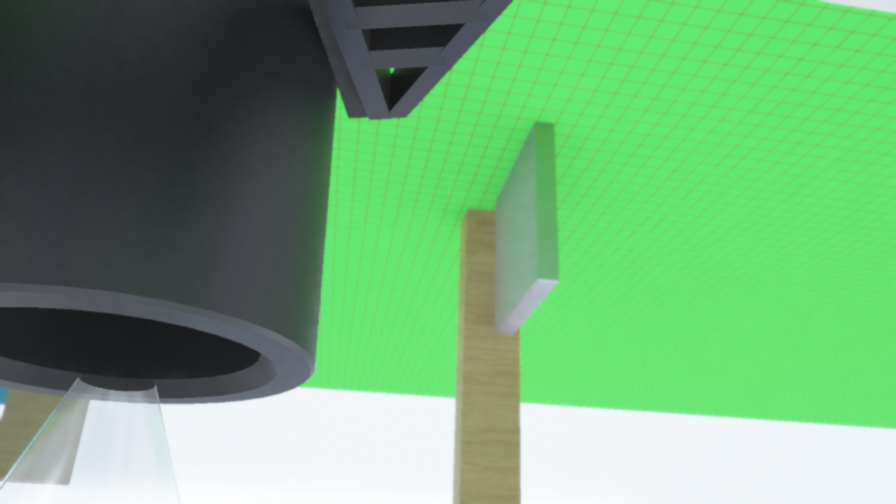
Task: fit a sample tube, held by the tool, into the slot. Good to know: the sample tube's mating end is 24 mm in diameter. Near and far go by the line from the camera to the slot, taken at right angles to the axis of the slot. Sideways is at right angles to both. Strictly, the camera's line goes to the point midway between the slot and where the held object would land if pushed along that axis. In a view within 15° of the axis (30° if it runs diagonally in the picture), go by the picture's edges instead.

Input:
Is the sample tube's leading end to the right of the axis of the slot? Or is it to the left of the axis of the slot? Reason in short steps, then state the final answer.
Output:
Tip at x=118, y=380, slot at x=108, y=362
Gap along the axis ≈ 1.5 mm
Pushed straight in, it lands at x=121, y=363
Its miss has a component of 13.3 px to the right
Scale that way ≈ 12.81 px/mm
Offset = 13.3 / 12.81 = 1.0 mm
=> Right
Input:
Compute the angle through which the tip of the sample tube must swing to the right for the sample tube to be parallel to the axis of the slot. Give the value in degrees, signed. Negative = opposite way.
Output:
-1
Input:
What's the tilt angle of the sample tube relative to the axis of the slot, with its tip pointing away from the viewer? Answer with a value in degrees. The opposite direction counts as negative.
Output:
-28
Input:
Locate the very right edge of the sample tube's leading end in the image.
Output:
x=155, y=385
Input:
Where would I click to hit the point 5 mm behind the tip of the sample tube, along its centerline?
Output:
x=105, y=438
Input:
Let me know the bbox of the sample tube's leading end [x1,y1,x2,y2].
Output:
[78, 371, 155, 391]
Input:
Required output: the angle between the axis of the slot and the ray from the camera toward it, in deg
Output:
76°
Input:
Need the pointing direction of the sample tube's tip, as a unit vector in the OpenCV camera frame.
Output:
[0.22, -0.98, -0.01]
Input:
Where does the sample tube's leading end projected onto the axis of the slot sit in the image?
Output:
x=104, y=380
